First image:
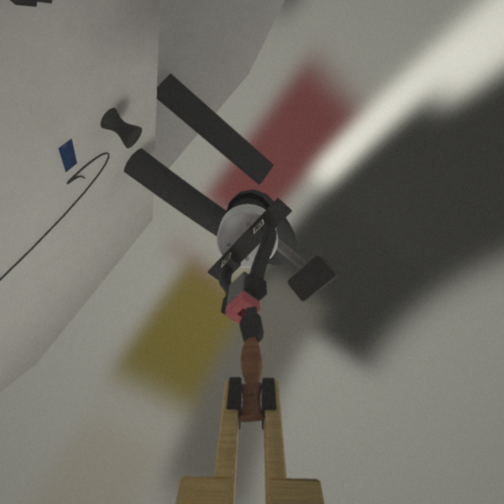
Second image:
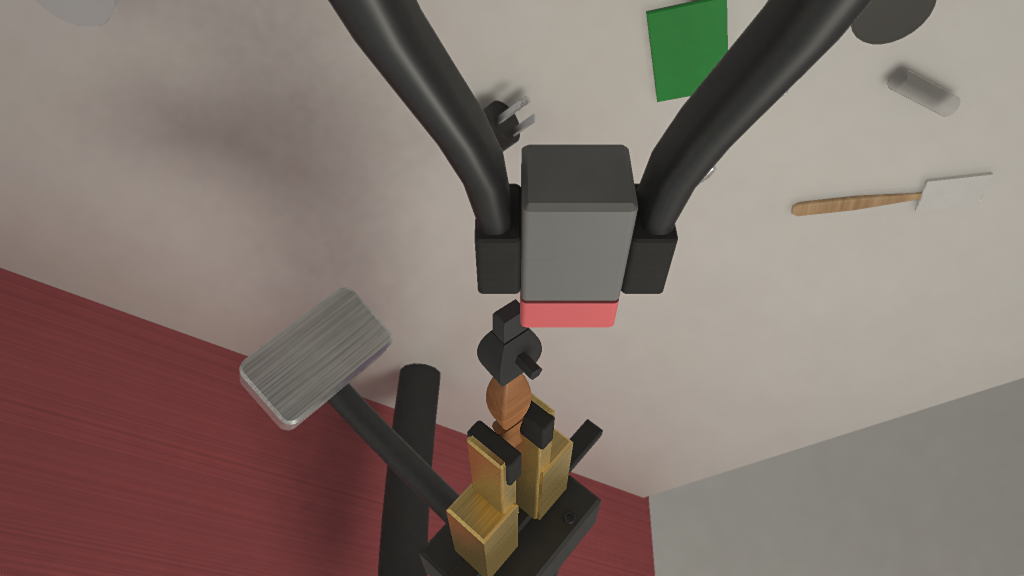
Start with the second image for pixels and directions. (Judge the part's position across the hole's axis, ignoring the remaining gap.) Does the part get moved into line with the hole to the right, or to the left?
right
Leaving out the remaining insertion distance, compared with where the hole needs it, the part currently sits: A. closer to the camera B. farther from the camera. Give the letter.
B
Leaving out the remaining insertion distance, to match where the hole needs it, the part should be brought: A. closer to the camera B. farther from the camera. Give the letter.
A
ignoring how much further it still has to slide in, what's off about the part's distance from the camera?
it's too far
